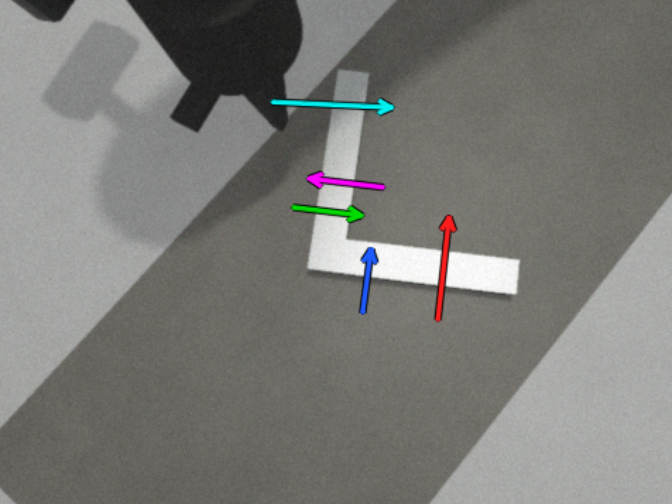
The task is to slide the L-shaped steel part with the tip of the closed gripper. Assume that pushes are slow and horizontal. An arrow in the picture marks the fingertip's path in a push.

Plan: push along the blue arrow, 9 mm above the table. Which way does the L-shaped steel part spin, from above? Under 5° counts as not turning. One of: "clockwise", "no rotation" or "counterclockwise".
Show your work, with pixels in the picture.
The push goes from [362, 312] to [371, 249].
In the picture, it goes mostly up.
The center of mass is at [379, 213].
The push's line passes through the center of mass.
Pushing up, through the center of mass, slides it with almost no turn.
Answer: no rotation
